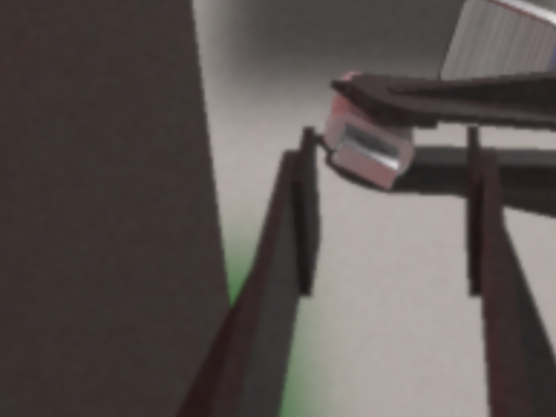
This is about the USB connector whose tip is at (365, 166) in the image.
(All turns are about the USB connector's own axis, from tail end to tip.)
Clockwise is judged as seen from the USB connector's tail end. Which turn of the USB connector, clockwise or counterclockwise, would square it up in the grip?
clockwise
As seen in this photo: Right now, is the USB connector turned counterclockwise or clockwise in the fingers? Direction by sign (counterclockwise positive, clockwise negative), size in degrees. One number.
-10
